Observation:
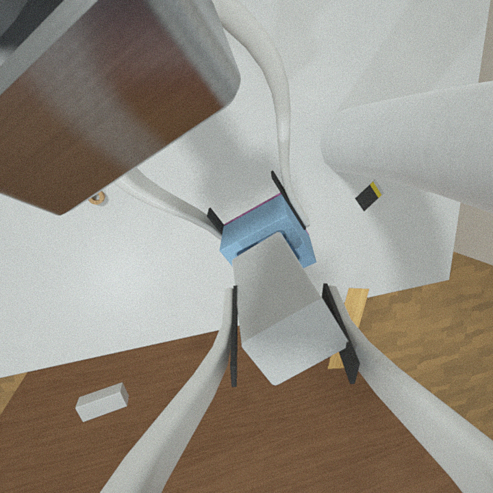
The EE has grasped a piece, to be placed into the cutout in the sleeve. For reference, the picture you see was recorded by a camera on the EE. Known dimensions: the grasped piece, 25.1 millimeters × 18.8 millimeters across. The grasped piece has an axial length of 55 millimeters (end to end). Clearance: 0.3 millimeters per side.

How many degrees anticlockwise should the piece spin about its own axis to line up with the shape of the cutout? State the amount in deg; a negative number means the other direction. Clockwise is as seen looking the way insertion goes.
+1.3
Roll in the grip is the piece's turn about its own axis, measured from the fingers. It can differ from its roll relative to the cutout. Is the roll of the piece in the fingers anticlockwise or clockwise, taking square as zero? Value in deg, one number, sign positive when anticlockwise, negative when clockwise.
+30.5
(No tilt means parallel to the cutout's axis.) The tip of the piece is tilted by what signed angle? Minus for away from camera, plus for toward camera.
-11.8°
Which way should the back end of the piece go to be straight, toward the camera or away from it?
Away from the camera, by 11.8°.
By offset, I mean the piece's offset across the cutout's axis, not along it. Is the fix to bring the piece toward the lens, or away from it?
Away from the lens, 4.9 mm.
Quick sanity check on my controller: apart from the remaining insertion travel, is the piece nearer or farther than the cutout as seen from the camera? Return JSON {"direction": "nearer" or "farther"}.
{"direction": "nearer"}
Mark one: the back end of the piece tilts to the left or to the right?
right
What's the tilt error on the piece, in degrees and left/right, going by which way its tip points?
8.1° left
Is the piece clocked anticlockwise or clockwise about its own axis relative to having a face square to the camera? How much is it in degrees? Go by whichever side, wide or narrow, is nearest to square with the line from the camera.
Anticlockwise, 11.8°
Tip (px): (265, 262)
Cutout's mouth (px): (268, 257)
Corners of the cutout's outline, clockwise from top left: (235, 254), (281, 230), (301, 259), (256, 280)
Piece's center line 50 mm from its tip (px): (292, 333)
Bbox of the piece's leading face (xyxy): [230, 230, 299, 291]
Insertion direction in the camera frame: [0.03, -0.55, 0.83]
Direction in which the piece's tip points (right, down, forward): [-0.09, -0.36, 0.93]
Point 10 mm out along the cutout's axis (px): (268, 269)
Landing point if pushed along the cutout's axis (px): (265, 248)
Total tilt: 14.3°
